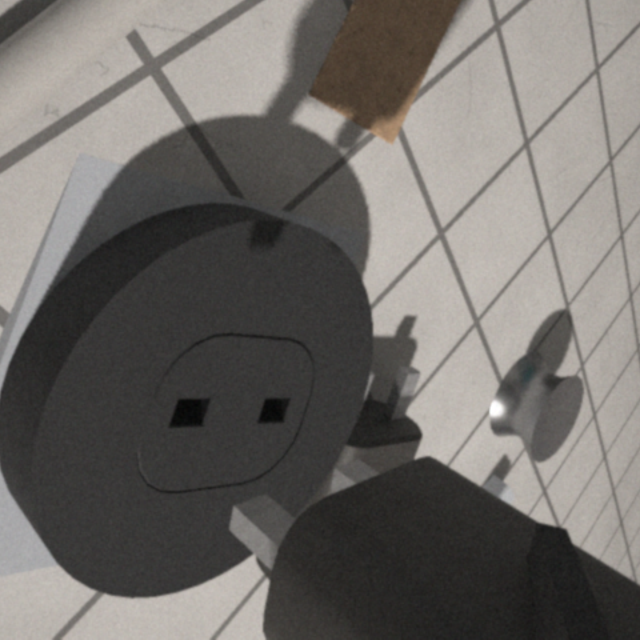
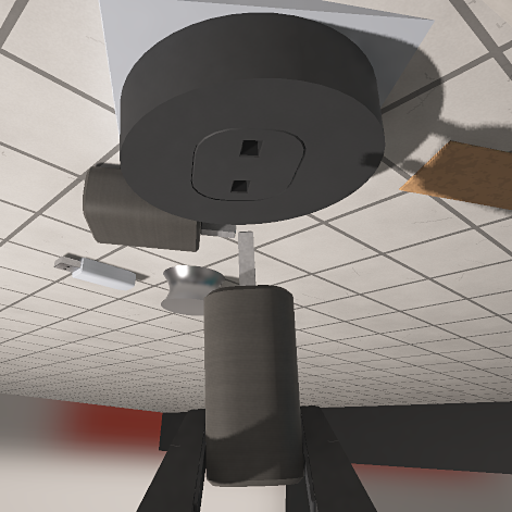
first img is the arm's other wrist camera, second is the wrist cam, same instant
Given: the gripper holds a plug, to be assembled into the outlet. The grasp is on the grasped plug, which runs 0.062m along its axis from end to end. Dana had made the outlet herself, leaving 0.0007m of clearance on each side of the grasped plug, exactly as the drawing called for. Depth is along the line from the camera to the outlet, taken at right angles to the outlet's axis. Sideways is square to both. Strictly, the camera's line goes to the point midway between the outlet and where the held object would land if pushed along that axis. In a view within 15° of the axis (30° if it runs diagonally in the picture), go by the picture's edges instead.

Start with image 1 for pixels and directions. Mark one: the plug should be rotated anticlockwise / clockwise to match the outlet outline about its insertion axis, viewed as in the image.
clockwise
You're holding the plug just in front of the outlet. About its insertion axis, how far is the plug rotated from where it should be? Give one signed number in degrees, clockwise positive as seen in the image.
-11°
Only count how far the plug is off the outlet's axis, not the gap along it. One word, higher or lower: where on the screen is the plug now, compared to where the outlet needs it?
lower
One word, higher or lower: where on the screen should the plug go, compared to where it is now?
higher
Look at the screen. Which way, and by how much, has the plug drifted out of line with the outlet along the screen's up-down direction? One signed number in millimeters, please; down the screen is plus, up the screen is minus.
+4.5 mm
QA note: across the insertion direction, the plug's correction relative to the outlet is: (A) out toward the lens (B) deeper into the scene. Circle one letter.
B
